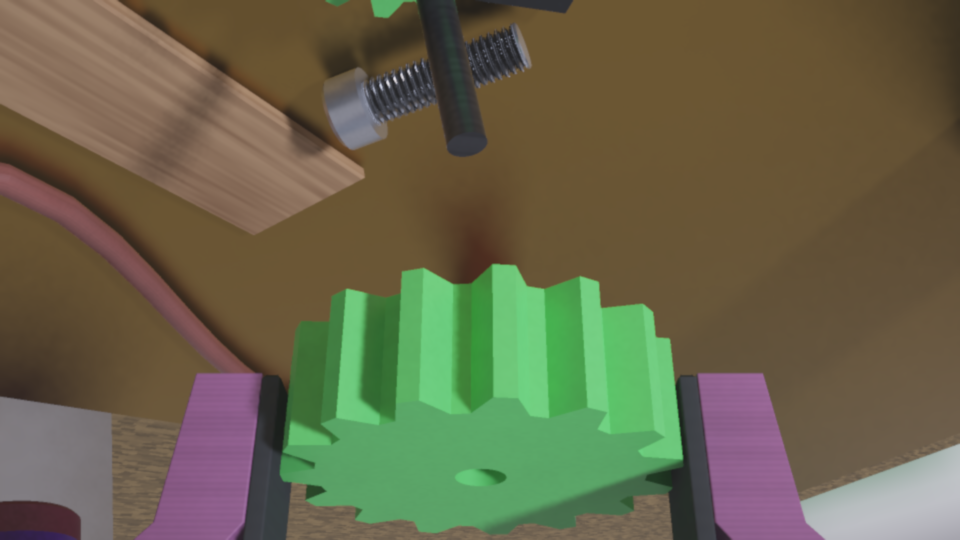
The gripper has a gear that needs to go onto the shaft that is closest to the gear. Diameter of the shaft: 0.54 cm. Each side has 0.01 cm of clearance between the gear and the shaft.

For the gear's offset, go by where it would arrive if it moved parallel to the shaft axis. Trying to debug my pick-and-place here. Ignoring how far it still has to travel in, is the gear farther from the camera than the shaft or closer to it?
Farther

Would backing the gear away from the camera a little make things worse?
Yes

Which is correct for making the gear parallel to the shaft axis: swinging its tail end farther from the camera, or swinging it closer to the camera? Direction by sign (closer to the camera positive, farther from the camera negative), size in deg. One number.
-3

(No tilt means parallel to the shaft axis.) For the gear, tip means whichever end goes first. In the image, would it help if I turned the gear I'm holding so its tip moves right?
No

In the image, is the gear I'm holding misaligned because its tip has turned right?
Yes
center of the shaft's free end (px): (467, 144)
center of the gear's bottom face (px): (480, 360)
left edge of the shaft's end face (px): (447, 148)
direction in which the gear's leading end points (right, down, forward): [0.00, -0.86, 0.52]
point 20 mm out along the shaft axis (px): (496, 278)
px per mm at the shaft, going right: 7.7
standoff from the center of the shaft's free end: 3.0 cm
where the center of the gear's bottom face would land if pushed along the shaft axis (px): (438, 154)
